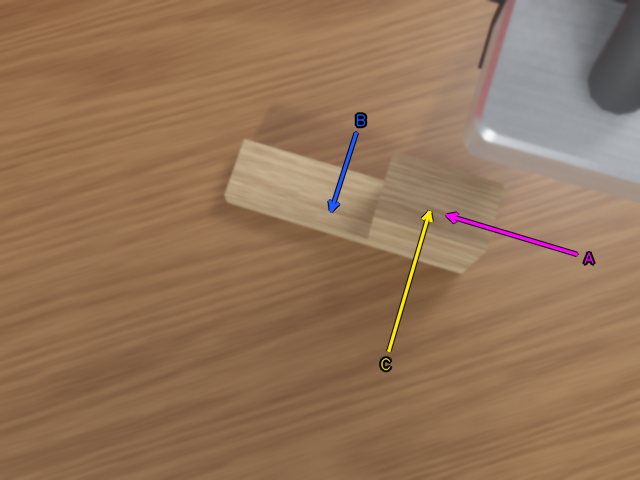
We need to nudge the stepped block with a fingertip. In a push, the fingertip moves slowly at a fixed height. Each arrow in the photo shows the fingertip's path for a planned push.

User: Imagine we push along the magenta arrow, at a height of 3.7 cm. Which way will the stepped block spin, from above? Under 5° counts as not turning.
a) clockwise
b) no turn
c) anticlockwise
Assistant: b
